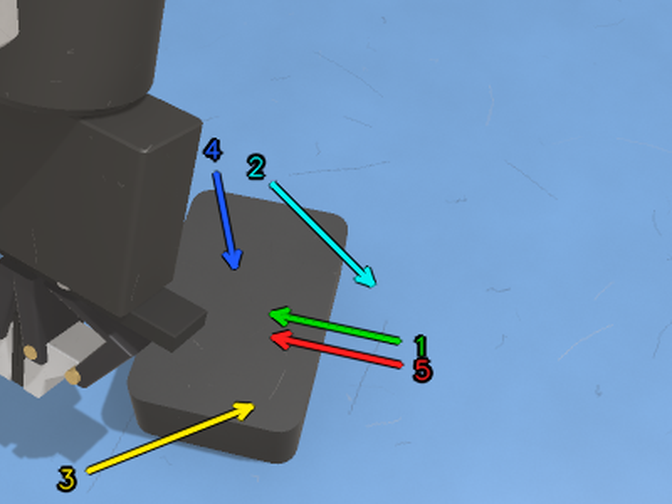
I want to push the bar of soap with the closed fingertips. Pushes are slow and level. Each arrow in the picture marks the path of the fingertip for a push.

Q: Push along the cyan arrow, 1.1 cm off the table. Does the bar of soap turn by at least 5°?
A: Yes.
